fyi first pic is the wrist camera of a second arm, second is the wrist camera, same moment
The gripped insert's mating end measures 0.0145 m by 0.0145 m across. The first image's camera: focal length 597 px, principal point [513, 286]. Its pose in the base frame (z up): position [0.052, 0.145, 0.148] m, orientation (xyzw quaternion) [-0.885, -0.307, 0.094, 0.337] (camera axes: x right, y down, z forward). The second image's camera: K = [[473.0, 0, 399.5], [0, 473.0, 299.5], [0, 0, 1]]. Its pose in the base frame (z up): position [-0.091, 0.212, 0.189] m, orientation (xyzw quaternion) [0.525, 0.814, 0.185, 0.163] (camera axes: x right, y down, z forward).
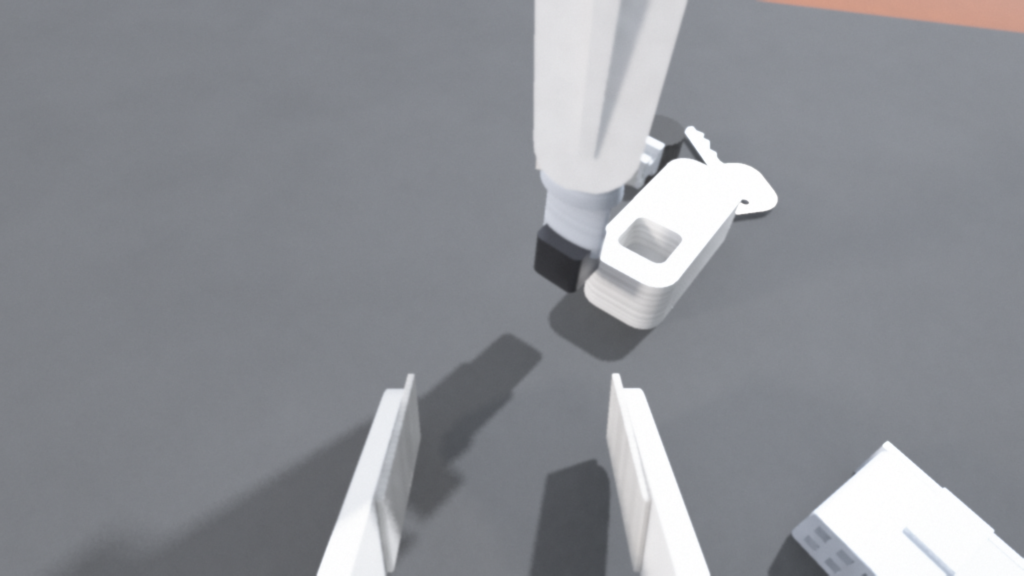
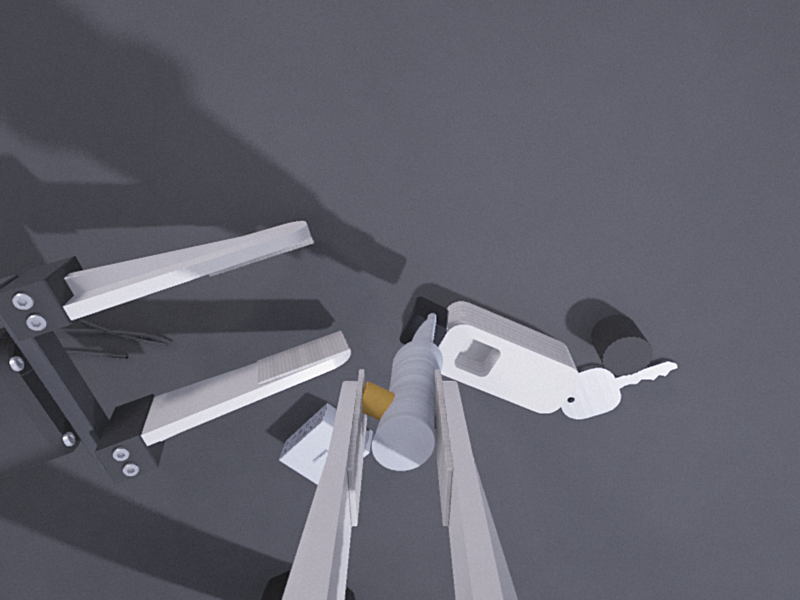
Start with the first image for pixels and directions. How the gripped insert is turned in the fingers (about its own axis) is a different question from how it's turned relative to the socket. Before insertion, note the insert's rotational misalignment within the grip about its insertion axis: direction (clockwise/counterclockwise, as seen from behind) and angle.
Clockwise, 25°
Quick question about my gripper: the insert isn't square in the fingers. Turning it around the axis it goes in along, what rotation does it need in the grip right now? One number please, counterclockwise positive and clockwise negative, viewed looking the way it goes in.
25°
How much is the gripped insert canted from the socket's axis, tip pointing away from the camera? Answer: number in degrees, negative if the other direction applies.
4
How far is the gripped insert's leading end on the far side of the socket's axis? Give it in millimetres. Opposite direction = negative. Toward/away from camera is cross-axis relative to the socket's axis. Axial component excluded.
-22.7
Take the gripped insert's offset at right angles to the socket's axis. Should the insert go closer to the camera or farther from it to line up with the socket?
Farther
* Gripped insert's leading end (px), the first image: [566, 267]
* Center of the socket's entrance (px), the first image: [650, 239]
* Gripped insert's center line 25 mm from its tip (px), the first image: [577, 205]
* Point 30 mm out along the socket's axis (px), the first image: [673, 160]
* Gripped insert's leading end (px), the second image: [426, 315]
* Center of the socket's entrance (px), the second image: [477, 358]
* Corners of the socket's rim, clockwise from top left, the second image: [468, 336], [503, 351], [485, 379], [451, 365]
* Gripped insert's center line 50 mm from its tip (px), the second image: [411, 397]
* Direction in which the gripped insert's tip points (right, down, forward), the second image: [0.14, -0.49, 0.86]
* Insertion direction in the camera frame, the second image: [0.07, -0.47, 0.88]
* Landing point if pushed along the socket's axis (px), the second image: [426, 311]
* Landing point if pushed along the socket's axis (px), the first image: [564, 276]
